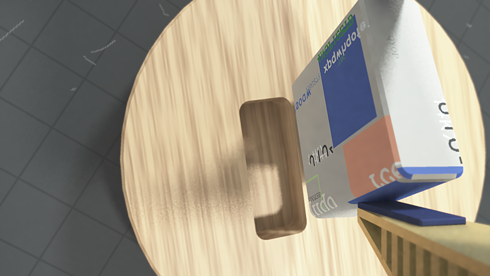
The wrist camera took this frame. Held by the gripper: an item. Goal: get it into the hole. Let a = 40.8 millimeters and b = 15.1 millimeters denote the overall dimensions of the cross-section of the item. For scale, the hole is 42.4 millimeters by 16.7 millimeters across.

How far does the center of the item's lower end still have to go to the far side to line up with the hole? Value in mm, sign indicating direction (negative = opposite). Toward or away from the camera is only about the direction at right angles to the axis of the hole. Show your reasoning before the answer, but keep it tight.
Leading end at (323,146), hole at (273,168)
Gap along the axis ≈ 11.7 mm
Pushed straight in, it lands at (307,146)
Its miss has a component of 31.8 px to the far side
Scale that way ≈ 3.07 px/mm
Offset = 31.8 / 3.07 = 10.4 mm
So: -10.4
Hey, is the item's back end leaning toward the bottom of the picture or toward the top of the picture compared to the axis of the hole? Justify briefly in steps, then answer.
Leading end at (323,146)
30 mm back along its center line: (383,99)
If it were straight, that would be at (383,147)
The difference has a component of 48.3 px toward the top of the picture
At about 4.61 px/mm, that's 48.3 / 4.61 = 10.5 mm
Its back end leans asin(10.5 / 30) = 20° that way, so its leading end points toward the bottom of the picture
So: up
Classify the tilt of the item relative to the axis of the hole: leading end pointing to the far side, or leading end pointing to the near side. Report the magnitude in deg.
0 degrees
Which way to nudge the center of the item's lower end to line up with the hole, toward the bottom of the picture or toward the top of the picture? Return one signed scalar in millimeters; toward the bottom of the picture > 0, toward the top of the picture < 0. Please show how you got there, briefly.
Leading end at (323,146), hole at (273,168)
Gap along the axis ≈ 11.7 mm
Pushed straight in, it lands at (307,146)
Its miss has a component of 25.1 px toward the top of the picture
Scale that way ≈ 3.26 px/mm
Offset = 25.1 / 3.26 = 7.7 mm
So: 7.7
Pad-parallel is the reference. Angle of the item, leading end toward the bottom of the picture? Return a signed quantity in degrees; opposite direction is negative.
20
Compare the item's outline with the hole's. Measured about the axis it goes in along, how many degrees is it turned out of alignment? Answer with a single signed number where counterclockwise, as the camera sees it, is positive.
-8 degrees
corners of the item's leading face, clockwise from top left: (292,83), (333,85), (357,214), (312,216)
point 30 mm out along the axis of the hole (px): (313,175)
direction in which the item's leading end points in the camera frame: [-0.27, 0.35, 0.90]
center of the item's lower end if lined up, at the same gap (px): (286,170)
